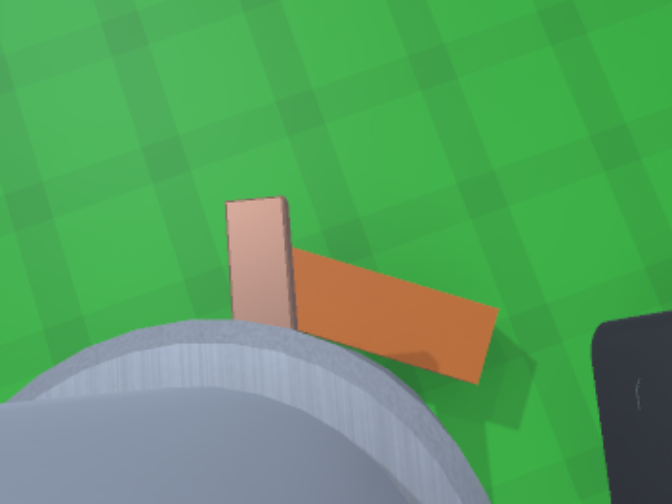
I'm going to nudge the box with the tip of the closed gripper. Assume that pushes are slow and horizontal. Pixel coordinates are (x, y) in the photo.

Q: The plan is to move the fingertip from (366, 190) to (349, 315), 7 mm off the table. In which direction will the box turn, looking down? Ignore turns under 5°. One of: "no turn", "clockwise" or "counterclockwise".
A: counterclockwise
